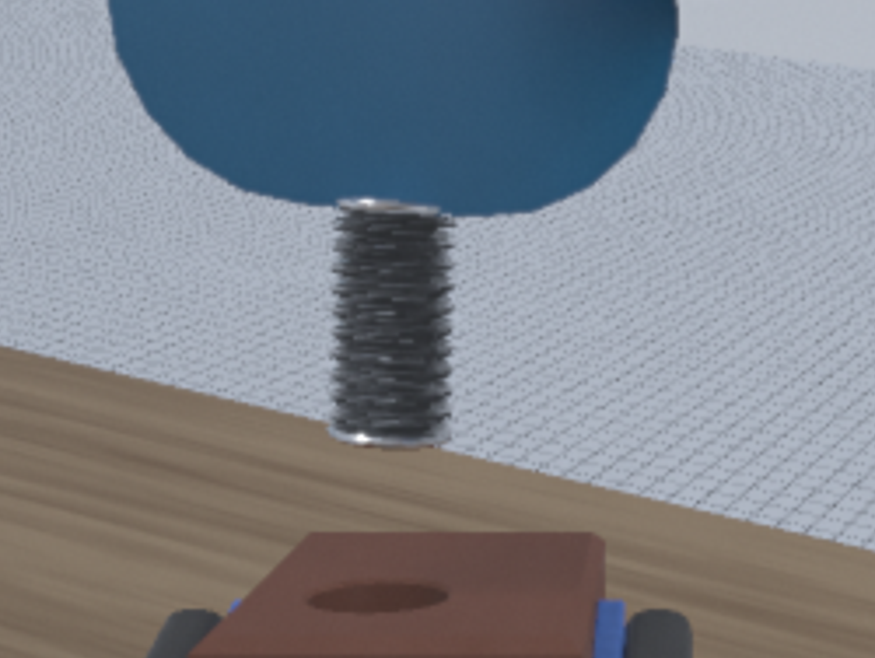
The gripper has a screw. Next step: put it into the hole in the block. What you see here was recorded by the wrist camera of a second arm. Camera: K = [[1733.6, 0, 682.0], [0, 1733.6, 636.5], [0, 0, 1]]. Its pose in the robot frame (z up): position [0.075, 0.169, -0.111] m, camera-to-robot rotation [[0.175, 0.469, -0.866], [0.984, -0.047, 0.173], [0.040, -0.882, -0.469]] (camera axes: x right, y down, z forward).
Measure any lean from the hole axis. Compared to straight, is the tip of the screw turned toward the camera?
No
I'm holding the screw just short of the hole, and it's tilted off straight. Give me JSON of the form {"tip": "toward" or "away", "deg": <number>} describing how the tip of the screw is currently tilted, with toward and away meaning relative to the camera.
{"tip": "away", "deg": 2.7}
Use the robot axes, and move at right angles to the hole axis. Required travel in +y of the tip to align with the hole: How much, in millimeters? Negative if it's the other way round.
-2
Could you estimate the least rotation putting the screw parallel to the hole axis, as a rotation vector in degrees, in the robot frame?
[4, -3, 1]
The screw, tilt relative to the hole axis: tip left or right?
Left
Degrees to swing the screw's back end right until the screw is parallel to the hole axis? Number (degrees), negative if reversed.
-3.7
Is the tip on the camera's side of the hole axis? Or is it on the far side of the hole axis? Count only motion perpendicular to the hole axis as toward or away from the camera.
Far side
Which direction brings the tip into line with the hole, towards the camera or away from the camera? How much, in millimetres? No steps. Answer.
4 mm towards
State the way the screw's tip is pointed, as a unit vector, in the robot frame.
[0.18, -0.06, -0.98]
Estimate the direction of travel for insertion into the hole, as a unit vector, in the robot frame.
[0.22, 0.00, -0.97]
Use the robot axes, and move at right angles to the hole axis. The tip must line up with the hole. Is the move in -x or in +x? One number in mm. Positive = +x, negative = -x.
4
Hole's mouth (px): [378, 594]
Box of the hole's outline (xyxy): [307, 578, 448, 612]
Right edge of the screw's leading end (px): [452, 439]
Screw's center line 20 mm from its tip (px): [395, 173]
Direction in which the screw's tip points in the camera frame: [-0.07, 0.95, 0.30]
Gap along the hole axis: 12 mm
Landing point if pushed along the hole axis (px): [396, 581]
